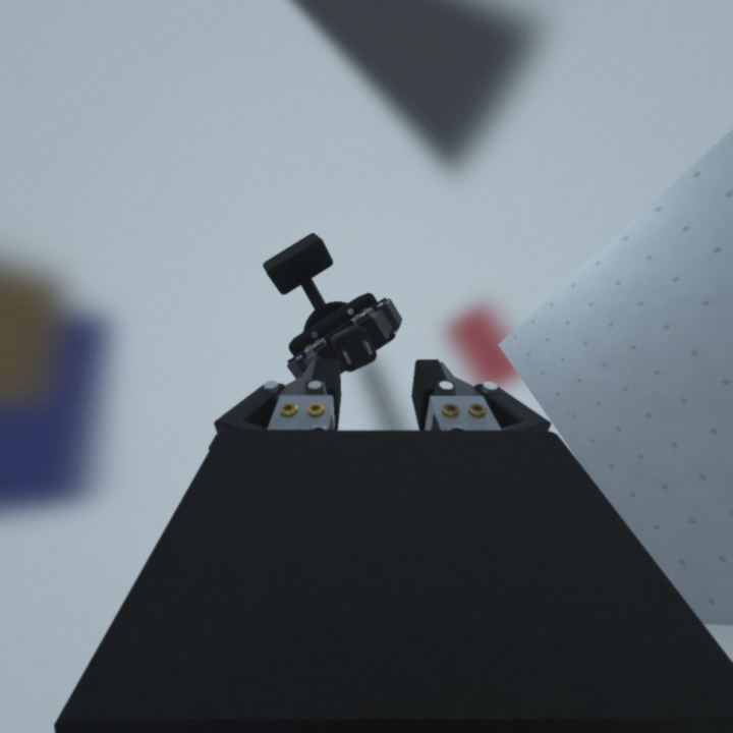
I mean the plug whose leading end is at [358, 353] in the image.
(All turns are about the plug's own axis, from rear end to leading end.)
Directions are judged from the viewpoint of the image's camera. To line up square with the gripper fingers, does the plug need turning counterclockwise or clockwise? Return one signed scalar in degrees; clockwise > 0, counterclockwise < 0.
-8
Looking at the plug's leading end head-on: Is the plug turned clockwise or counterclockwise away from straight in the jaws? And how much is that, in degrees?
Clockwise, 8°
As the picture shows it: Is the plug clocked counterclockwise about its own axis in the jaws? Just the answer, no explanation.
No
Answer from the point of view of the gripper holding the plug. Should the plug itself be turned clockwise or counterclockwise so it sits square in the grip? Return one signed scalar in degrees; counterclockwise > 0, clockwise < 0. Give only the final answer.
-8
